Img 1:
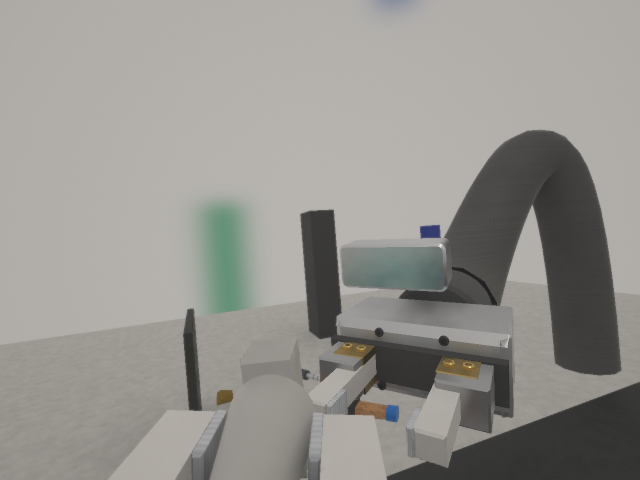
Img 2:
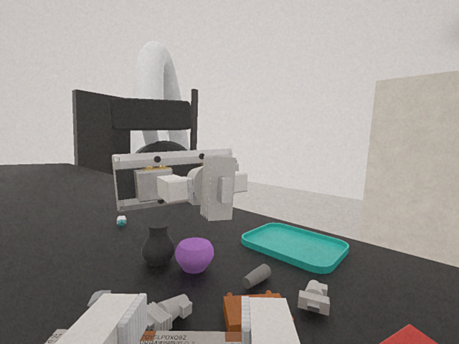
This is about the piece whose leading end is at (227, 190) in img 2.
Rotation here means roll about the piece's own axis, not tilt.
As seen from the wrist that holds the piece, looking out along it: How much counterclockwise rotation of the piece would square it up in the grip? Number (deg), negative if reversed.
-7
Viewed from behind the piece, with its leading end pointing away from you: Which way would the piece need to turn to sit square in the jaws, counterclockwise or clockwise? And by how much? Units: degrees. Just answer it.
clockwise, 7°
